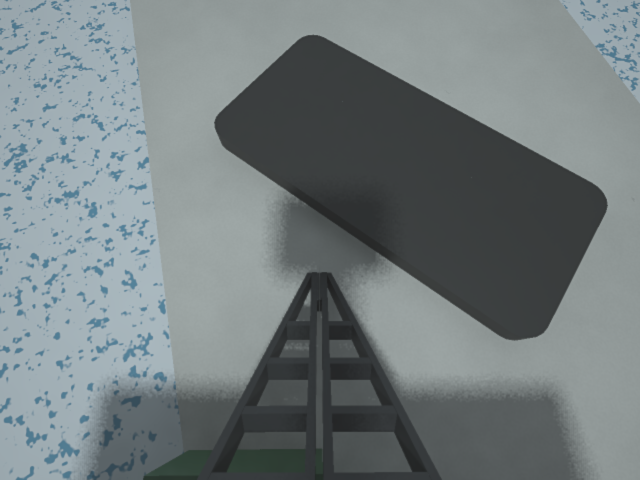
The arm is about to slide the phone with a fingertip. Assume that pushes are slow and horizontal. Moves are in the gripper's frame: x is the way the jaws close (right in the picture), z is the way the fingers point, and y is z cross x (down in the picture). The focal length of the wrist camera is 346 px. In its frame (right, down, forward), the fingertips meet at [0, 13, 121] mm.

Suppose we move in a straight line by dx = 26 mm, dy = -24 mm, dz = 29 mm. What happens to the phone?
It slides along with almost no turn.
